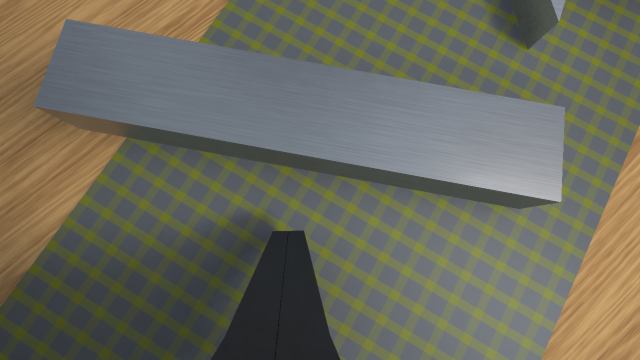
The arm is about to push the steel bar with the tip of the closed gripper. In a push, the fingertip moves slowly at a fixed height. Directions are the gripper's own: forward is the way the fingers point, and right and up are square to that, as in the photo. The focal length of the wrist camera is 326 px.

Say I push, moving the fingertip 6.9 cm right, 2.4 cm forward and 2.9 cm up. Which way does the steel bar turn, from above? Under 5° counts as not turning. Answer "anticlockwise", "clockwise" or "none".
anticlockwise

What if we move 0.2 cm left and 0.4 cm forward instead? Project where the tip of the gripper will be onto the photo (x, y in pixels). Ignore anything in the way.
(285, 233)
